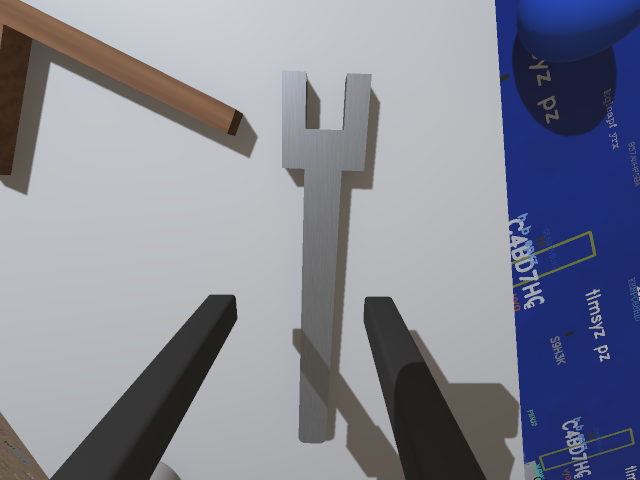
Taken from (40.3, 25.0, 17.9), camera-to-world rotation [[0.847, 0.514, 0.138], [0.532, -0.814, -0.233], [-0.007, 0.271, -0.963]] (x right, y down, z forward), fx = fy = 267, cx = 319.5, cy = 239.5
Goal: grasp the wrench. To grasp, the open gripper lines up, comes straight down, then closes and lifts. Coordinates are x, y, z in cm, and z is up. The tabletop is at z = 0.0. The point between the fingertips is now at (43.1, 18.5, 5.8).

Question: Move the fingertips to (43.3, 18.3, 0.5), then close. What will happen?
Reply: It's held firmly, and lifts cleanly.

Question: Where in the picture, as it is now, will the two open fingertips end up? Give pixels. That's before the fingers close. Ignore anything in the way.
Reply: (262, 271) and (353, 273)

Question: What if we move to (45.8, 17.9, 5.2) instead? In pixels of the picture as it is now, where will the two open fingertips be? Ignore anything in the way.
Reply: (279, 332) and (395, 334)

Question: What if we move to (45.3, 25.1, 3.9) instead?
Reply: (342, 214) and (463, 216)

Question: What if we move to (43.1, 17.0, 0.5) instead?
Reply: (250, 284) and (340, 285)

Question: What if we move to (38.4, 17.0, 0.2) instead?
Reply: (192, 250) and (284, 251)

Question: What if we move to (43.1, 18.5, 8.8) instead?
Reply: (215, 345) and (375, 347)

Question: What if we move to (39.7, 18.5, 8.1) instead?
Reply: (147, 296) and (304, 298)
